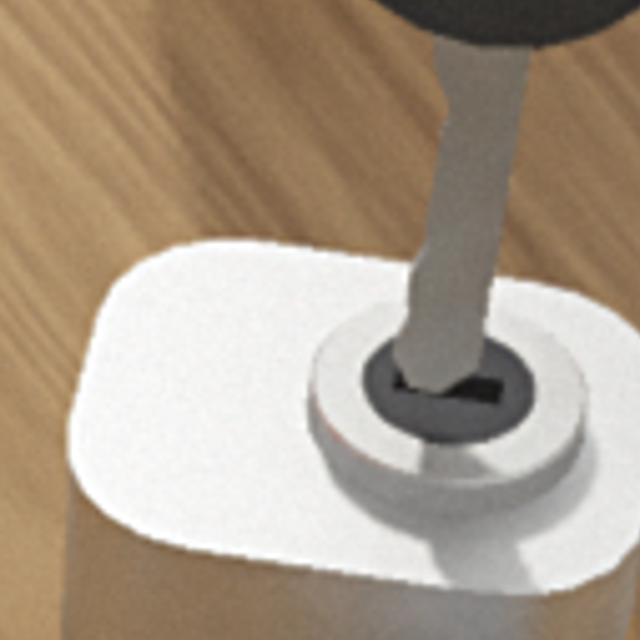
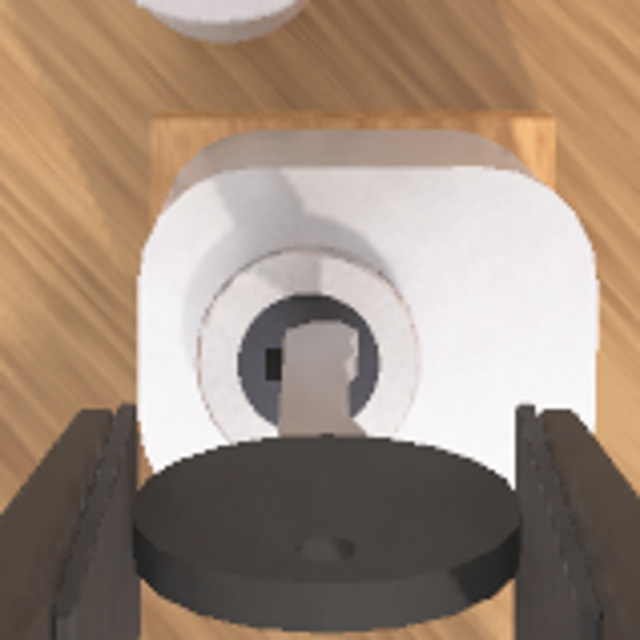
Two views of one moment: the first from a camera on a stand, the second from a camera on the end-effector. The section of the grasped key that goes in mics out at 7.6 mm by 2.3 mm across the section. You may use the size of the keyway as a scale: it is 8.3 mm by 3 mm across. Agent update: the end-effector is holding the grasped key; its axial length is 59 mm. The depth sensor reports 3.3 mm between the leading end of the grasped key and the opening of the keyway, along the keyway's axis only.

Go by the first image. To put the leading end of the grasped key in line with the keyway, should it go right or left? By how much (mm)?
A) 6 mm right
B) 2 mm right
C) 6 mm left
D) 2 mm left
B
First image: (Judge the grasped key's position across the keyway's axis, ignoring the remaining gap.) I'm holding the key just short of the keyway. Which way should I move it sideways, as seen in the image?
Right.
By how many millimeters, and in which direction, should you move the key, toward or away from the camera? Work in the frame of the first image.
4 mm away from the camera
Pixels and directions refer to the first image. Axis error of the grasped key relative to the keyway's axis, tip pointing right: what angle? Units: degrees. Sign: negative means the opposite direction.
-2
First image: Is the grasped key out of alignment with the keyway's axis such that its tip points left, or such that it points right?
left
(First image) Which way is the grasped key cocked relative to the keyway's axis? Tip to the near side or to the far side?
near side
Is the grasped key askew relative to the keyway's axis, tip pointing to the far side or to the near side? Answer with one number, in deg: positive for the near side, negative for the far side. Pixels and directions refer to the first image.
5
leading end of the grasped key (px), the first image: [425, 381]
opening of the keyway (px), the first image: [448, 385]
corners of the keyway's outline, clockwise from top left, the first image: [397, 364], [504, 380], [500, 406], [392, 389]
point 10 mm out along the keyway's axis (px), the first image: [461, 288]
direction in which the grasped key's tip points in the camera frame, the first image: [-0.08, 0.80, 0.60]
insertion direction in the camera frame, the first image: [-0.04, 0.75, 0.66]
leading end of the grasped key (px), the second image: [326, 333]
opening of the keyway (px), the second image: [308, 364]
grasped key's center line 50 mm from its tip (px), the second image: [326, 550]
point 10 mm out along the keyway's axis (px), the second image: [310, 389]
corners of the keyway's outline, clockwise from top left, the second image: [265, 349], [352, 348], [352, 379], [265, 379]
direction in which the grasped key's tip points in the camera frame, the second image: [0.00, -0.15, 0.99]
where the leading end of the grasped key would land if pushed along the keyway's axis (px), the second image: [325, 326]
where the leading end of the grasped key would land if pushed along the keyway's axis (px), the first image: [421, 413]
